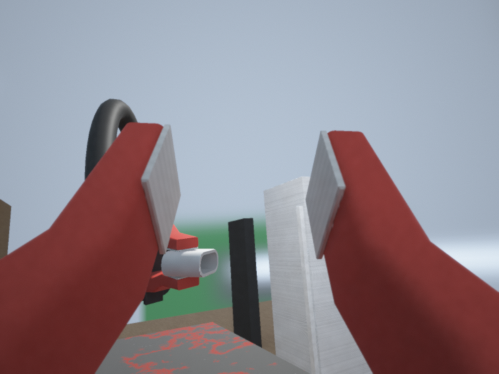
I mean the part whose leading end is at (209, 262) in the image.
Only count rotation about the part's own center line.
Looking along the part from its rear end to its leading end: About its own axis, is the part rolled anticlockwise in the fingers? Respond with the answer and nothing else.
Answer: yes
